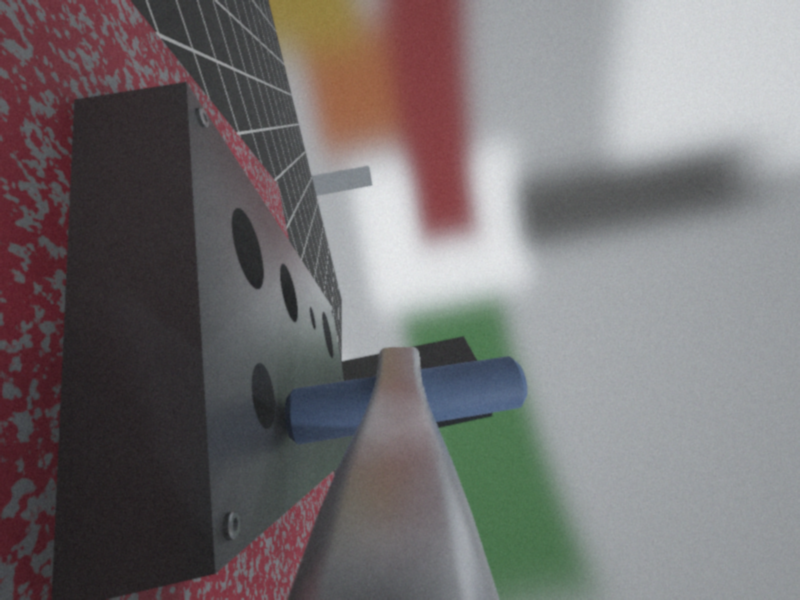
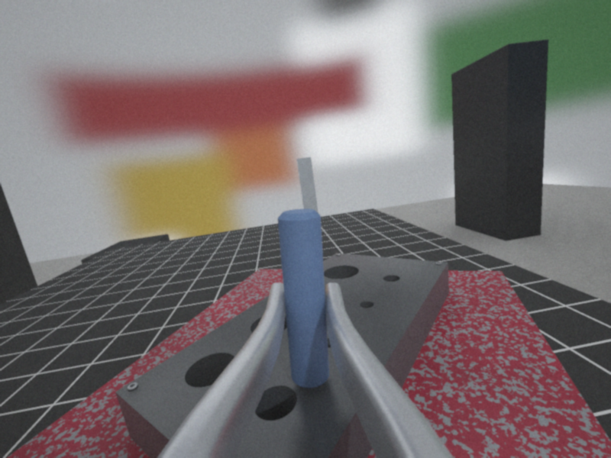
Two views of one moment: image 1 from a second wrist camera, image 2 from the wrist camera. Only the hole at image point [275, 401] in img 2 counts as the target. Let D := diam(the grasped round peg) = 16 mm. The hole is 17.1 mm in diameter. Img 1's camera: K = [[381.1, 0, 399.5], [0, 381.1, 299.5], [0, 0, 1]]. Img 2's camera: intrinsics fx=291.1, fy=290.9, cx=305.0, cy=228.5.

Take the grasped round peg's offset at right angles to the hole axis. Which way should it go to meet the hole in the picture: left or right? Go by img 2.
Left
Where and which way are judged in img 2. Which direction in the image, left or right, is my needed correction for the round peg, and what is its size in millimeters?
Left, 15.5 mm
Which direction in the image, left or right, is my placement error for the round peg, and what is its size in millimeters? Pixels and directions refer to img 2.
Right, 15.5 mm
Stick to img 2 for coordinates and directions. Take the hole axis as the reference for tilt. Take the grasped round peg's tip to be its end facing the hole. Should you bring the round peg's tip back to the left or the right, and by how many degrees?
The right, 4°
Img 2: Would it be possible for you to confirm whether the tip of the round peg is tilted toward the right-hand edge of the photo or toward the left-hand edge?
It is tilted toward the left-hand edge.
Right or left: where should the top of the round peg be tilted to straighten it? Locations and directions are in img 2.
left
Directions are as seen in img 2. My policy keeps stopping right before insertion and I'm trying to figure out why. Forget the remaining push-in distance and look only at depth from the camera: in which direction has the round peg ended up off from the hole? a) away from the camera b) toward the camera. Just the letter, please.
a
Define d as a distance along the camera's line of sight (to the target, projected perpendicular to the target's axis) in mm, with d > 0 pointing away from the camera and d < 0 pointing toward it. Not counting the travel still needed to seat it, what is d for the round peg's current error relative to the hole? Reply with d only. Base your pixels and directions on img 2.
6.6
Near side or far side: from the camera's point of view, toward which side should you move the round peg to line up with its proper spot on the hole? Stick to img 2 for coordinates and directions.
Near side
